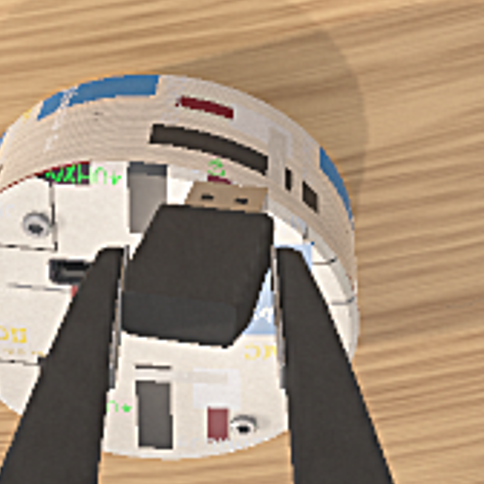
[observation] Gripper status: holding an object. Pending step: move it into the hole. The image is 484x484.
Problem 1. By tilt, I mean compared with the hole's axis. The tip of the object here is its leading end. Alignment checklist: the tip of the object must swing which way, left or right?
left
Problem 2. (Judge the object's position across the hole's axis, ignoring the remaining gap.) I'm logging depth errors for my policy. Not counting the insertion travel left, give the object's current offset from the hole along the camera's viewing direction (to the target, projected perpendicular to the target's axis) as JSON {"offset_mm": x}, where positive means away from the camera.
{"offset_mm": -24}
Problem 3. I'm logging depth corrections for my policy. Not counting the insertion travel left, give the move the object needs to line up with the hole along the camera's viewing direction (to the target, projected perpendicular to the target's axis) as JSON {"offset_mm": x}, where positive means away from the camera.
{"offset_mm": 24}
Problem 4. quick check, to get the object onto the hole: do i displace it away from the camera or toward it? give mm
away from the camera, 24 mm
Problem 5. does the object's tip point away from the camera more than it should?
yes
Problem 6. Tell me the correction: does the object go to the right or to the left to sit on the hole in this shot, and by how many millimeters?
To the left, 20 millimeters
